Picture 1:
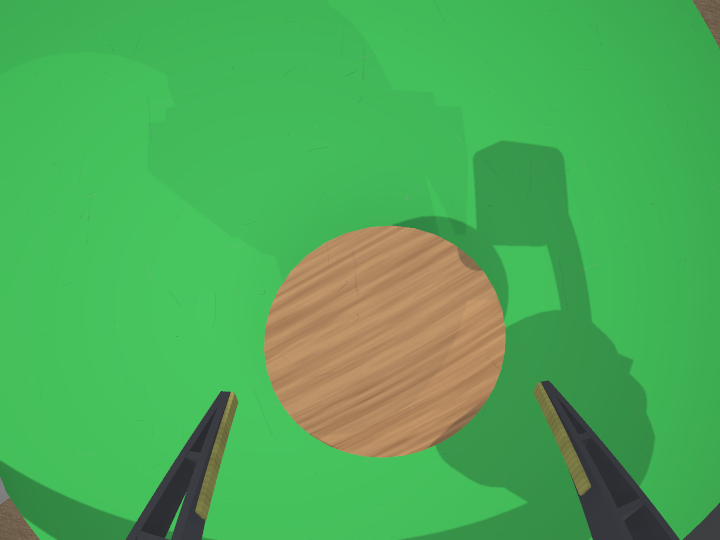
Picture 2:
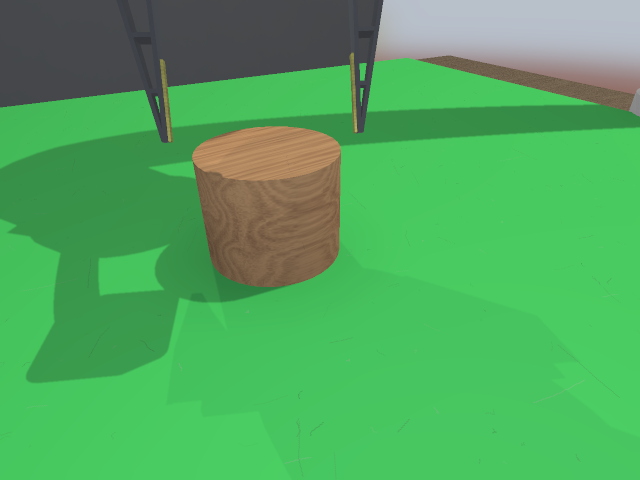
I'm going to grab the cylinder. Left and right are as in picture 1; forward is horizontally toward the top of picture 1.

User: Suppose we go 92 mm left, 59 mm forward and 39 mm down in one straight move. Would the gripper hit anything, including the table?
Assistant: Yes.
